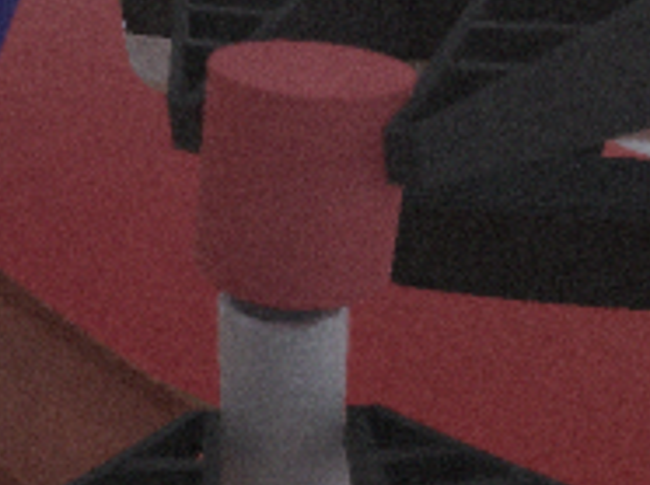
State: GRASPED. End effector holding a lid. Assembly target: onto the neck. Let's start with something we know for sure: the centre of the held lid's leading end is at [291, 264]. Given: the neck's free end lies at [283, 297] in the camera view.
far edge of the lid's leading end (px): [291, 224]
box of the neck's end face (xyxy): [218, 269, 348, 329]
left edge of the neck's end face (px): [218, 296]
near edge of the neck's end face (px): [282, 329]
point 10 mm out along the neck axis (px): [283, 208]
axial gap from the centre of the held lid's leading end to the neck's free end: 4.5 mm
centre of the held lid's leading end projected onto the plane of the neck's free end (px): [291, 304]
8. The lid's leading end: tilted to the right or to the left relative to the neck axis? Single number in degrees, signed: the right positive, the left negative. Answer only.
-5
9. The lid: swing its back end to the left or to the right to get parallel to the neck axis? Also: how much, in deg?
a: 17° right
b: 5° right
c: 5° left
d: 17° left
c
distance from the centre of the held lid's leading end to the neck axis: 1.6 mm
